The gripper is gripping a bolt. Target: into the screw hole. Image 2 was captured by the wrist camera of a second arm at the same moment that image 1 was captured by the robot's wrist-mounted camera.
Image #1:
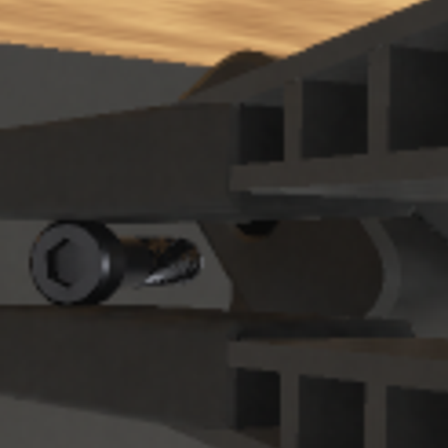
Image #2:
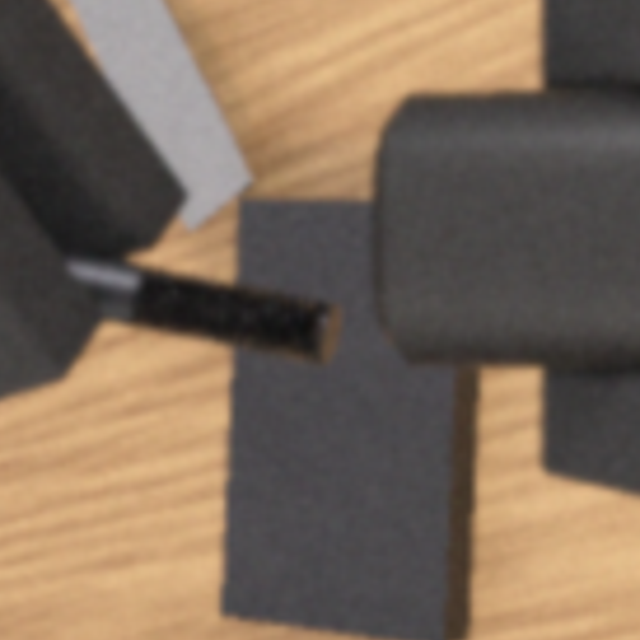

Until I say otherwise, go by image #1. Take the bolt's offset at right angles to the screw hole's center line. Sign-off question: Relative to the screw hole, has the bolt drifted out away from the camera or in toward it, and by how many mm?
Out away from the camera, 3.0 mm
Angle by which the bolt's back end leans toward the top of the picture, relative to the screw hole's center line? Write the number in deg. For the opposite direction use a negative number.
0
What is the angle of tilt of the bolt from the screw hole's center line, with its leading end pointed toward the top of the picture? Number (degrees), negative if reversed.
0
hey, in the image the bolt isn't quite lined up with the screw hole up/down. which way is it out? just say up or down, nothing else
down
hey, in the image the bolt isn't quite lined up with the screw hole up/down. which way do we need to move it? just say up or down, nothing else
up
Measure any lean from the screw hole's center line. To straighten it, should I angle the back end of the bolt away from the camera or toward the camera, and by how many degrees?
Away from the camera, 14 degrees
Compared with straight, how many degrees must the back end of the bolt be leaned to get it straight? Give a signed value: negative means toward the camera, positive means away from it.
+14°
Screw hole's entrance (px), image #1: (252, 207)
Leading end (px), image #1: (181, 261)
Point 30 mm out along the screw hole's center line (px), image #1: (80, 194)
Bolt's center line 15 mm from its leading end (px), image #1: (127, 262)
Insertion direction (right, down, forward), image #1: [0.62, 0.03, 0.78]
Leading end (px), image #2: (332, 335)
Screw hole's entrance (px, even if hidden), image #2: (459, 253)
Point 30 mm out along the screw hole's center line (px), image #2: (94, 253)
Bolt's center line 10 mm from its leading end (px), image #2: (201, 308)
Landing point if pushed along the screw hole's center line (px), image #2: (445, 336)
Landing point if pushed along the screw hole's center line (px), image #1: (227, 262)
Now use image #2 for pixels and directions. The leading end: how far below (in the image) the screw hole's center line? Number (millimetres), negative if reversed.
6.1
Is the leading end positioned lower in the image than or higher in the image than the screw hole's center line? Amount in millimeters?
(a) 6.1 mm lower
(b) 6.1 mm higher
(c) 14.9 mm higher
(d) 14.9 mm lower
a
